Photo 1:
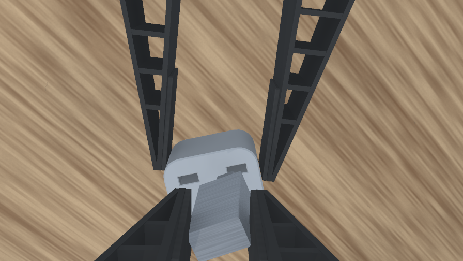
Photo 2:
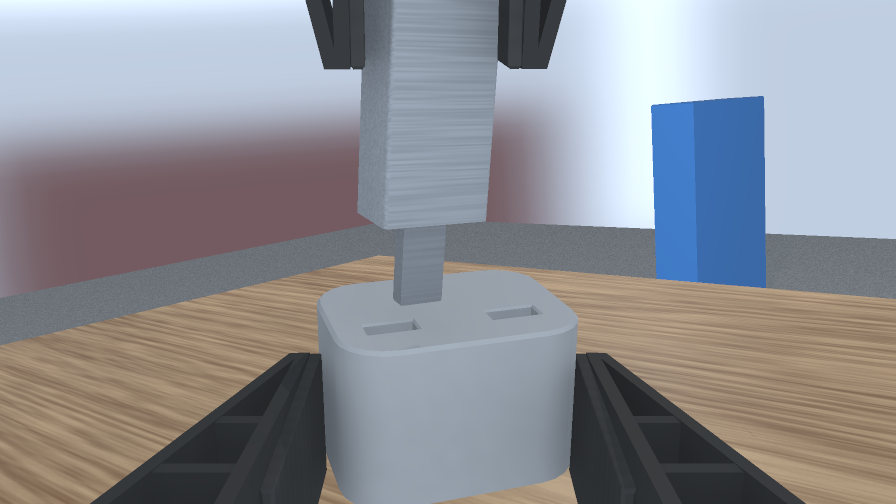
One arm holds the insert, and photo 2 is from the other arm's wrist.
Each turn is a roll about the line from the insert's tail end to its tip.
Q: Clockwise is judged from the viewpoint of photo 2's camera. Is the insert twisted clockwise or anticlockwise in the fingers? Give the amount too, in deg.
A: 23 degrees anticlockwise

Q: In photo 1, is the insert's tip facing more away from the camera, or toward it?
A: Away

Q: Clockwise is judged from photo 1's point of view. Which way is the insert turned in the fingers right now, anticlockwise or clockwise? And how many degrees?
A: 23 degrees anticlockwise
